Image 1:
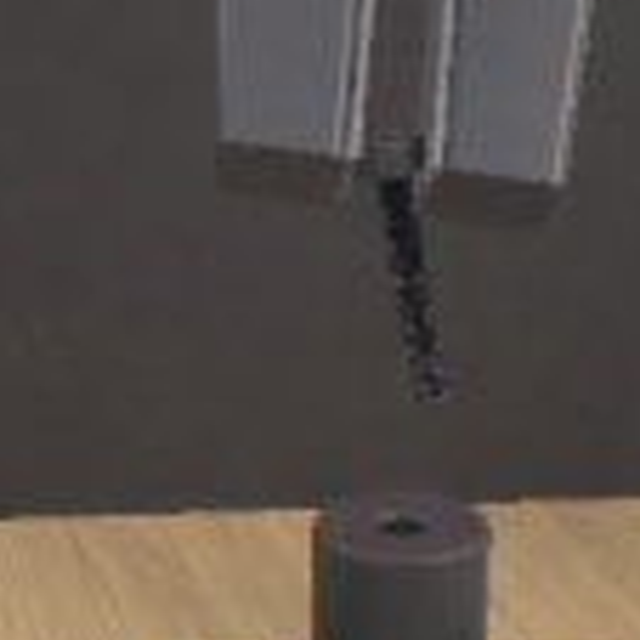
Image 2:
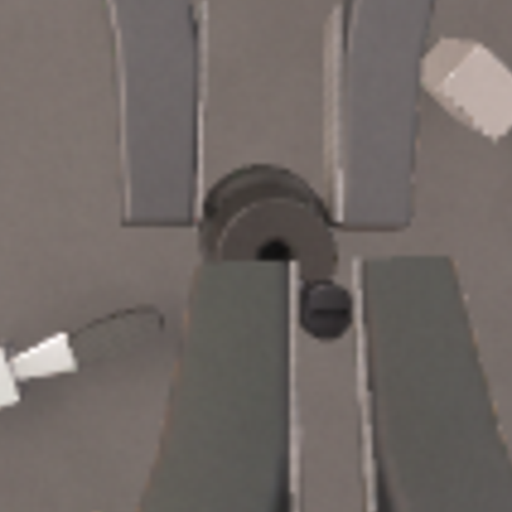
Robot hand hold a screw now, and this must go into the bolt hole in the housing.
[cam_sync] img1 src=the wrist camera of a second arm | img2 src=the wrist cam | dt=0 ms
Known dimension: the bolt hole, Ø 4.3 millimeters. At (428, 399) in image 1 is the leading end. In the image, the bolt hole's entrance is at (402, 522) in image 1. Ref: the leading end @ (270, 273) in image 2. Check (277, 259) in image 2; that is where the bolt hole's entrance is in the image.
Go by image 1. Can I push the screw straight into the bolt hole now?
Not yet. Tilt the screw's rear end 10° right, pivoting on its leading end. Shift the screw 1.8 mm left and 0.6 mm to the far side. Then slide it straight in.
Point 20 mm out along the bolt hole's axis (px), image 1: (408, 293)
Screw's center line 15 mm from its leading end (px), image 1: (400, 223)
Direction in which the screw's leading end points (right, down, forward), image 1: [0.15, 0.94, 0.31]
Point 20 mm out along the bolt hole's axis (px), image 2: (294, 295)
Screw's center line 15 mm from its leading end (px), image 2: (308, 298)
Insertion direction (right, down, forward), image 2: [-0.12, -0.02, 0.99]
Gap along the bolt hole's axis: 11.2 mm
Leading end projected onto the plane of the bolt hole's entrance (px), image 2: (262, 254)
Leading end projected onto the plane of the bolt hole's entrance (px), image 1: (424, 525)
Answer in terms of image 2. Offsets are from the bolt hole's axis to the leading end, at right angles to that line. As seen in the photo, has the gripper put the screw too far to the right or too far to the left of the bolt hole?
It has put it too far to the left.
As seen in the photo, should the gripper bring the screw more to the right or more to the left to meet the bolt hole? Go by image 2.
It should bring it more to the right.
